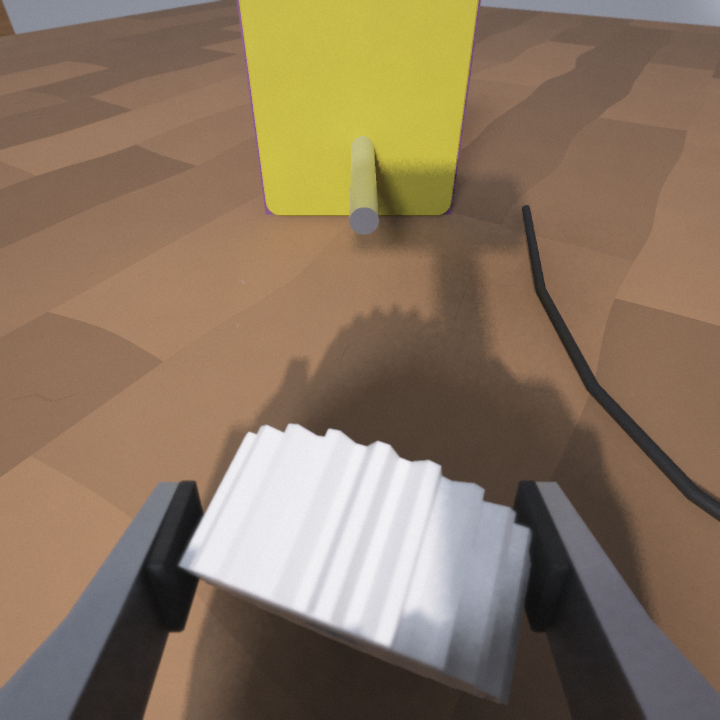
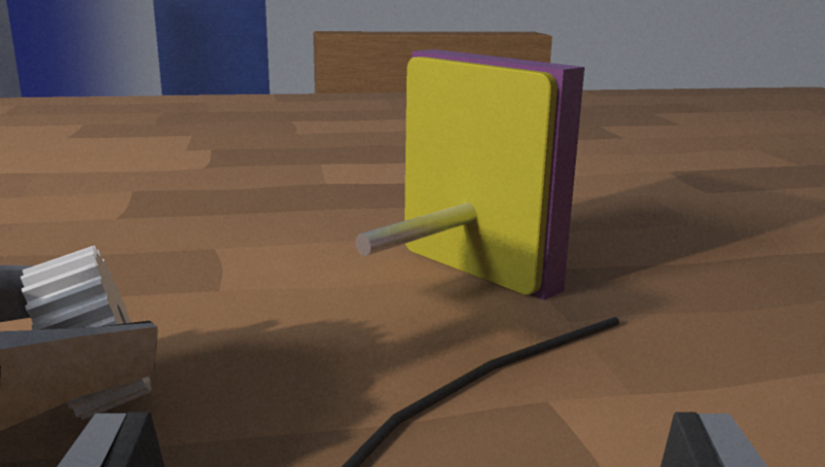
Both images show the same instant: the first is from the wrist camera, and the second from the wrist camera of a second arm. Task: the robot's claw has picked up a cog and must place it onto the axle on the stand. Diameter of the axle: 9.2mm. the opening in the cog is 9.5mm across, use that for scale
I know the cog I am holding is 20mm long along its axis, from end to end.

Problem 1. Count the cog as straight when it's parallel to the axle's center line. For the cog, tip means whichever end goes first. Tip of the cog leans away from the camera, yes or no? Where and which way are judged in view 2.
No
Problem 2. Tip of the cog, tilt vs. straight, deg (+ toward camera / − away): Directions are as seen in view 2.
24°
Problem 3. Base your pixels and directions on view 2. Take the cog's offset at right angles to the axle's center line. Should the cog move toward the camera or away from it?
away
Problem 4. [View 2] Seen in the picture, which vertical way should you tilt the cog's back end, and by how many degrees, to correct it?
Up, 4°
